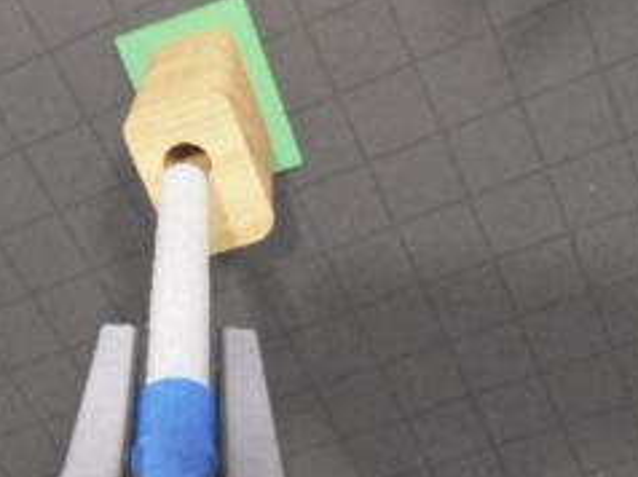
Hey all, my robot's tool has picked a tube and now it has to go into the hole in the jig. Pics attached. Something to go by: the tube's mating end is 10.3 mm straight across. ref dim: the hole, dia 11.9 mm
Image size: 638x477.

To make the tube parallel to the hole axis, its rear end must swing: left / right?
Left

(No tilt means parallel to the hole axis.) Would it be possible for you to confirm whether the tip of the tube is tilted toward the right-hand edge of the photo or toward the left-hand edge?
It is tilted toward the left-hand edge.
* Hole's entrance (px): (187, 165)
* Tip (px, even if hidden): (184, 183)
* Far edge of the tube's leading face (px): (181, 200)
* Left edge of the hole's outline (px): (162, 160)
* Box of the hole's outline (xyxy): [162, 142, 212, 187]
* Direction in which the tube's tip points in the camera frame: [0.00, -0.42, 0.91]
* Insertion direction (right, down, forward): [0.06, -0.39, 0.92]
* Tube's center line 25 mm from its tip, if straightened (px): (174, 237)
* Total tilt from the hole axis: 4°
